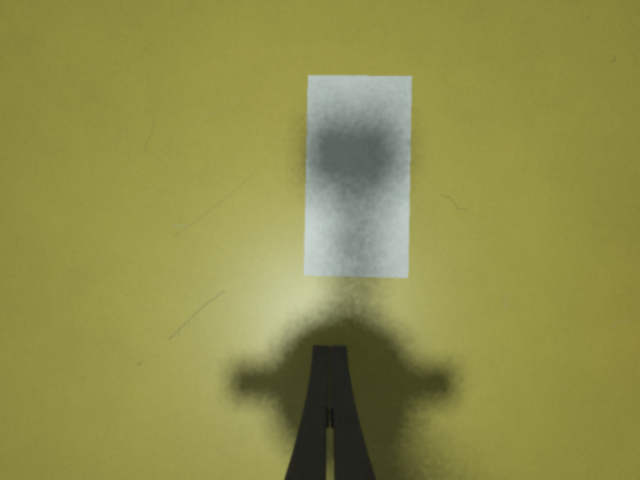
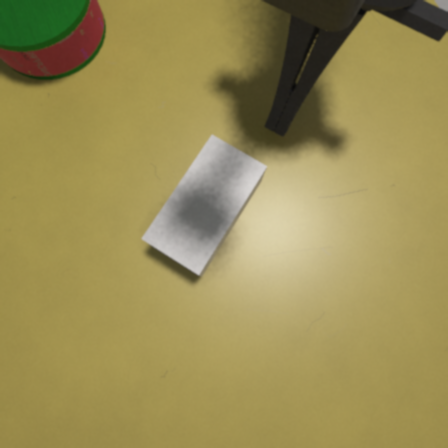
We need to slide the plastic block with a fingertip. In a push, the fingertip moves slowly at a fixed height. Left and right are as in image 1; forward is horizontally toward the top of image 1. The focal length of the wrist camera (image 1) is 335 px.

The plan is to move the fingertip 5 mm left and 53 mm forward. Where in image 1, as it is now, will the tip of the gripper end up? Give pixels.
(319, 239)

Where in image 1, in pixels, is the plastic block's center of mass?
(354, 182)

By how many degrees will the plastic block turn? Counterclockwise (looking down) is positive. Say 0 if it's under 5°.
-7

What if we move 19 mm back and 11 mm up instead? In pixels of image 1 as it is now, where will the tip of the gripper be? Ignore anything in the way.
(329, 407)
